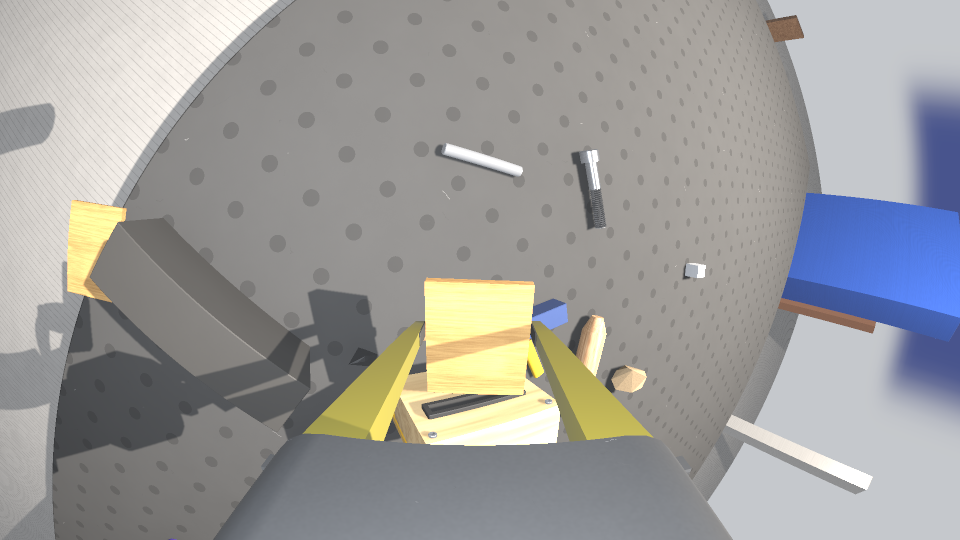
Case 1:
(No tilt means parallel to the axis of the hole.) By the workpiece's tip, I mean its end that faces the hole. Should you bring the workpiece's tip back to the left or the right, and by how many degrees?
The right, 2.1°
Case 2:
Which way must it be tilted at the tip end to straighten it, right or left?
right
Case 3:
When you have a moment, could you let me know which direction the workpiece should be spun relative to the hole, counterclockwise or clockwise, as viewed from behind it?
Counterclockwise
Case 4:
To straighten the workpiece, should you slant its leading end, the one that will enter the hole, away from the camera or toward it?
toward
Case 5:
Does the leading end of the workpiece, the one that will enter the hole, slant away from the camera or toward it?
away
